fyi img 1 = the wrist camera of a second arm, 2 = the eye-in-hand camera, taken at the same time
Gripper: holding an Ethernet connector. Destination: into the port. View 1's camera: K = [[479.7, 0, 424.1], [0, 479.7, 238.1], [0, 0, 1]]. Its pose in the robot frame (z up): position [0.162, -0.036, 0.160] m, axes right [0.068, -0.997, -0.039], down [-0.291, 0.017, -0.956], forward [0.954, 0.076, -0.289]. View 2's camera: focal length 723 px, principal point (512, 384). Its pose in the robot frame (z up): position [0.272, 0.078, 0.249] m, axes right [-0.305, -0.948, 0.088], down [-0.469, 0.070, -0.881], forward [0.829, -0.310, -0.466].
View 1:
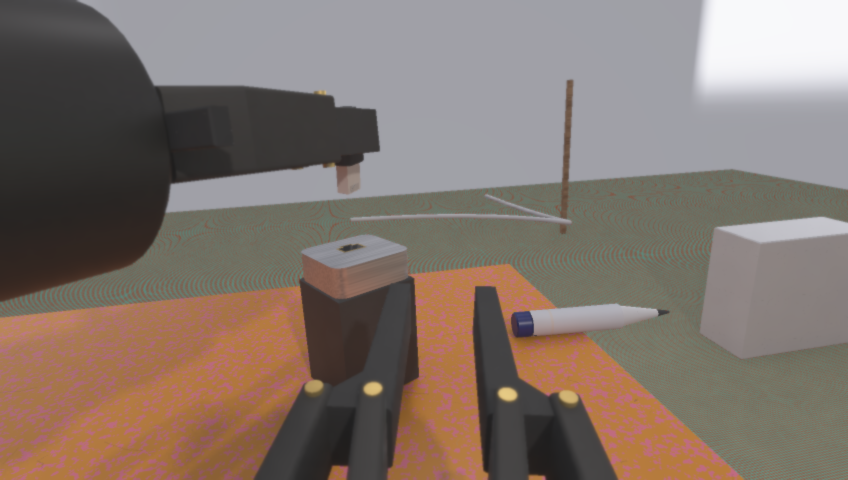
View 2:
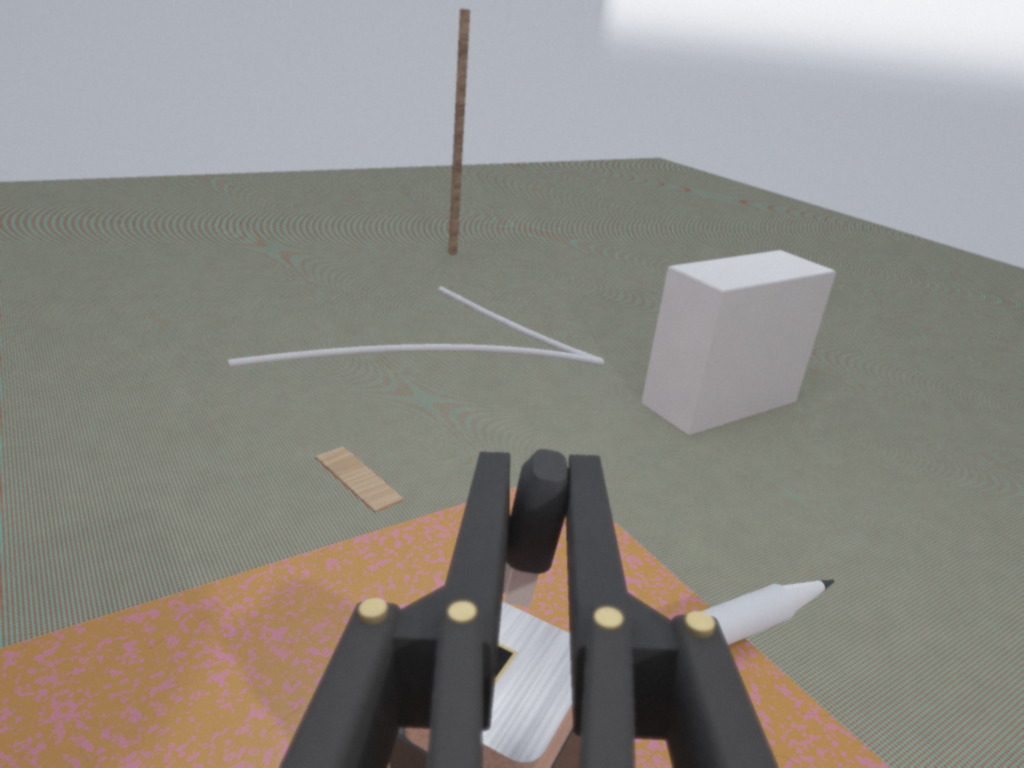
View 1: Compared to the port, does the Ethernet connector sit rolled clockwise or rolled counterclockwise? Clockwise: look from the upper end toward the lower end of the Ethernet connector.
Counterclockwise

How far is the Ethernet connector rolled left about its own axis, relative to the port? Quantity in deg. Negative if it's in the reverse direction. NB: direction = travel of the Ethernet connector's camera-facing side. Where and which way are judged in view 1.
-25.8

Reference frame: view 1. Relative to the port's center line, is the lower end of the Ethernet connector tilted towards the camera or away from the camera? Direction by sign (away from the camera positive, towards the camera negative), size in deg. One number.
+6.3

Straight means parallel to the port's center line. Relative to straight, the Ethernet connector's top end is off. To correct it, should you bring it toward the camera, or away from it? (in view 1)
away

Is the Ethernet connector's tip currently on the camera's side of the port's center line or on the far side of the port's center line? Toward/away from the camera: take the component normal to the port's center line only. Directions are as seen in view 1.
Camera's side

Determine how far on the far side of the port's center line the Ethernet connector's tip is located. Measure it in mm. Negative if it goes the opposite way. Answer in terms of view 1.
-5.9

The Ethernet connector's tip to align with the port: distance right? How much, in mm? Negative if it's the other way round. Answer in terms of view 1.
-1.5

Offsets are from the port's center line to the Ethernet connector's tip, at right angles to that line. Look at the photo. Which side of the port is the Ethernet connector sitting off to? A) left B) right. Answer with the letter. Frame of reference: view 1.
B

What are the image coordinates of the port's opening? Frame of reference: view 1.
(351, 247)

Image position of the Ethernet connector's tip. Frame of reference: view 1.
(349, 190)

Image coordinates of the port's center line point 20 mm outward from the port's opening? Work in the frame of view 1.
(348, 212)

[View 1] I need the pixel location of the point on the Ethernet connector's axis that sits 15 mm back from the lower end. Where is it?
(347, 162)

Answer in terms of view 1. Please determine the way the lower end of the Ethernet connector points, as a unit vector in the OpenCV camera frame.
[-0.01, 0.92, 0.39]

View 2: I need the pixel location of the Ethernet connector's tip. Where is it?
(518, 588)

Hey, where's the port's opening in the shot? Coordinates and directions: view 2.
(492, 661)

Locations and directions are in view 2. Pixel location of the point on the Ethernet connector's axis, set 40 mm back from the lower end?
(548, 471)

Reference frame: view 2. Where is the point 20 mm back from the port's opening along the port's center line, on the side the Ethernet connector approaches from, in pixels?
(498, 611)

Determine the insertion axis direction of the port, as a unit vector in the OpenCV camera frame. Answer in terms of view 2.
[-0.09, 0.88, 0.47]

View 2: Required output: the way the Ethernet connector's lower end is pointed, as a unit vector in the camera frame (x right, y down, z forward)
[-0.17, 0.83, 0.53]

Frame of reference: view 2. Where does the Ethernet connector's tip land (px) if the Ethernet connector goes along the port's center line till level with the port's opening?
(507, 674)

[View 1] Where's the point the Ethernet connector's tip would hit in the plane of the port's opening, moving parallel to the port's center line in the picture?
(354, 250)

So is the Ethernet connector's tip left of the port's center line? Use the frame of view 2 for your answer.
No

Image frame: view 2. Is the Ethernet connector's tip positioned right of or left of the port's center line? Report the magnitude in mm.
Right, 4.7 mm
